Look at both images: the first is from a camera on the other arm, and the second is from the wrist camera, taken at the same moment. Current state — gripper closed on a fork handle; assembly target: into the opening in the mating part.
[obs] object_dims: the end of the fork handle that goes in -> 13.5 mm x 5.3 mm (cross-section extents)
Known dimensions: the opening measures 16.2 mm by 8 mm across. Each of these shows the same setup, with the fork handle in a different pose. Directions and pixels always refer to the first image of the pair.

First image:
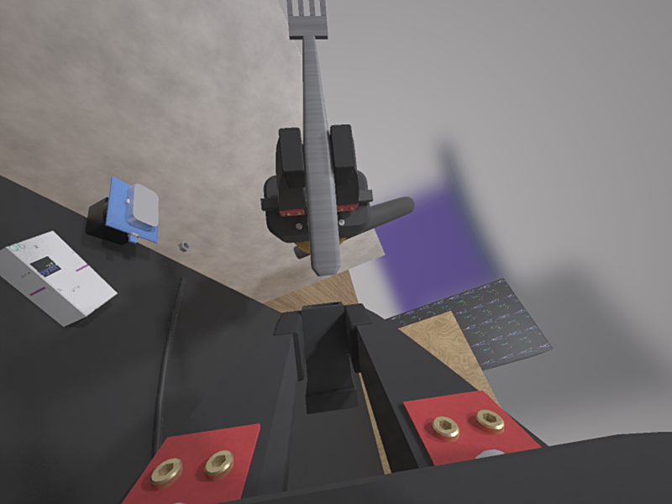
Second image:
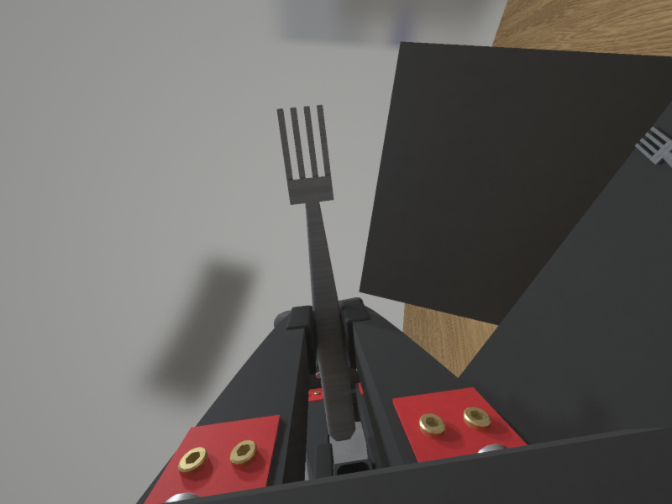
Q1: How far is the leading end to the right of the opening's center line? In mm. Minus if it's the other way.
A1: 3.4
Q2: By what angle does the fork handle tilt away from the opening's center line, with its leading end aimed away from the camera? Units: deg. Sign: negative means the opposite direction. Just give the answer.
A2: 0
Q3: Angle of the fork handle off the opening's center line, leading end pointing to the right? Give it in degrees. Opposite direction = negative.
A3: -1
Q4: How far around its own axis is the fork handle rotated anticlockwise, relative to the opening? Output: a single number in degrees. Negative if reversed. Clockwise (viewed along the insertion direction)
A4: 0
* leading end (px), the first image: (326, 275)

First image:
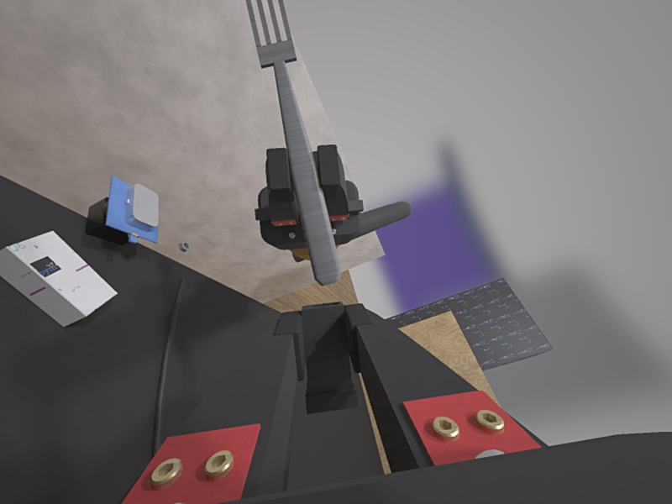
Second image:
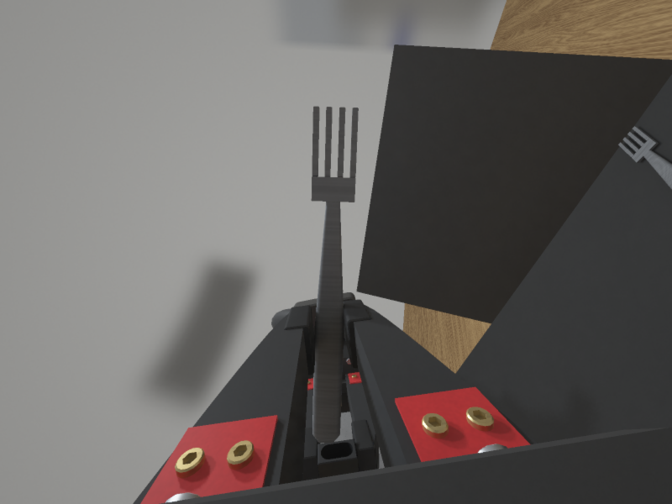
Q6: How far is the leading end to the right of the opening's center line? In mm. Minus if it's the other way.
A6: 4.6
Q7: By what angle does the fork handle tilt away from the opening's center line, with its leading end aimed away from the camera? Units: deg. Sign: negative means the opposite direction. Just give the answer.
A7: 0
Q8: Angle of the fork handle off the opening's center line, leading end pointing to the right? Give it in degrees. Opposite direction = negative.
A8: 7
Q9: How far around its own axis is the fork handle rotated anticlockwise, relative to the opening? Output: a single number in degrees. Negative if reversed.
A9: -4
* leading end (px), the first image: (330, 284)

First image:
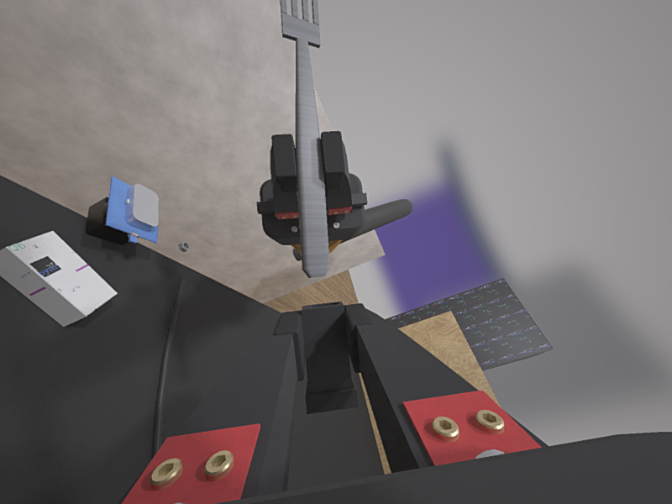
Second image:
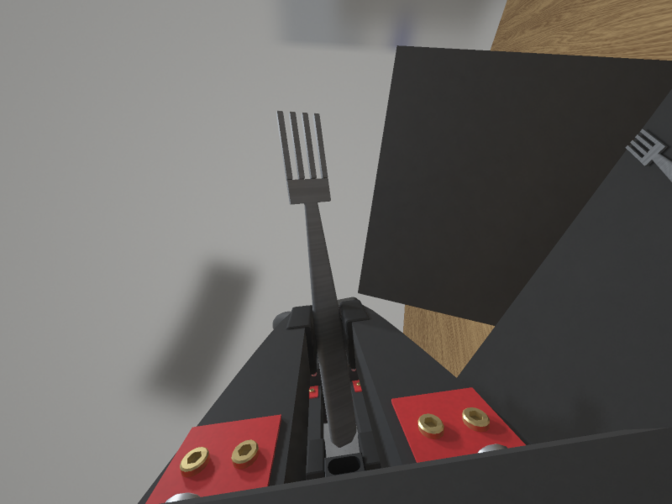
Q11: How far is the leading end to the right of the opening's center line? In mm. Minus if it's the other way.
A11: -1.3
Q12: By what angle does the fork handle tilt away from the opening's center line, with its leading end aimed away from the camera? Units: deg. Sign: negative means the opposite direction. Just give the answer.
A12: 3
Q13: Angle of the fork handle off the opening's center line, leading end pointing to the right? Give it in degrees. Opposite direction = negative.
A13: -2
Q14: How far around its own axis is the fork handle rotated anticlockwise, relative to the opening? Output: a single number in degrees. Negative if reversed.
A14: 20
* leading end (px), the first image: (316, 277)
